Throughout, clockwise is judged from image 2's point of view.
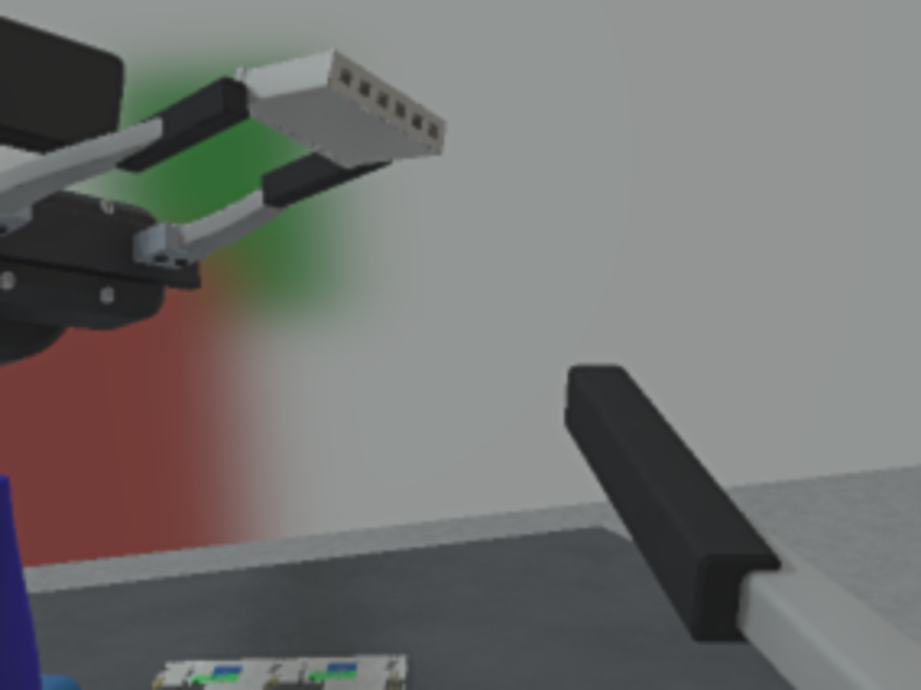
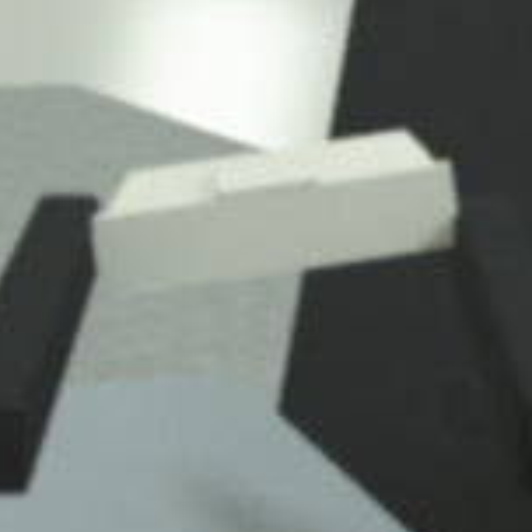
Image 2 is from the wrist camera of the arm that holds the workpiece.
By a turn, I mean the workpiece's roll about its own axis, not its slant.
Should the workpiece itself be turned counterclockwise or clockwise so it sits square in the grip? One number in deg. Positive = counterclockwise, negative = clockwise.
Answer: -9
